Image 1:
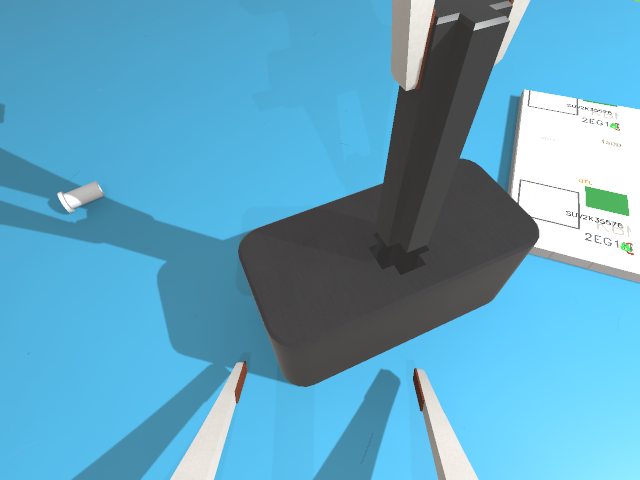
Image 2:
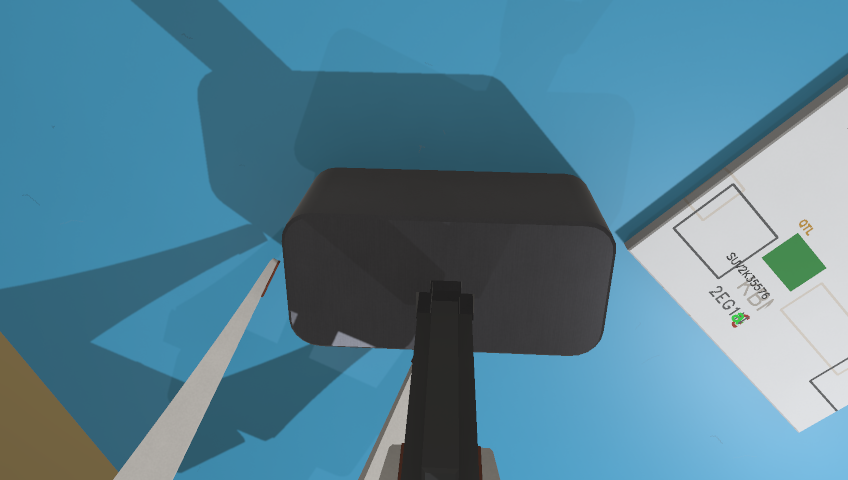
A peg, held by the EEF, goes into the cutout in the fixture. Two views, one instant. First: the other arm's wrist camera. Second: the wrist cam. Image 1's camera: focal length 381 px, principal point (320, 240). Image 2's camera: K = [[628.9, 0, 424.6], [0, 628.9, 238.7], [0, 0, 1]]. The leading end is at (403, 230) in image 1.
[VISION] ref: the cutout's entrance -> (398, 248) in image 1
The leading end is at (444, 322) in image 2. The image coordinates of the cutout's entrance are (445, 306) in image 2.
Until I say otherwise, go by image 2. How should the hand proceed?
It's lined up and straight, so slide it straight in.
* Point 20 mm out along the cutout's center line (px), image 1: (407, 214)
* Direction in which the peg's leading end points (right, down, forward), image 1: [0.02, 0.59, 0.81]
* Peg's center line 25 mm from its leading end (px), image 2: (443, 369)
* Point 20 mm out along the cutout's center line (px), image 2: (443, 339)
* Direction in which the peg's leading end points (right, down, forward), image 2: [0.04, -0.42, 0.91]
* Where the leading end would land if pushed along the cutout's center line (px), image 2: (445, 305)
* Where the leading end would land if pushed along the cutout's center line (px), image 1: (398, 248)
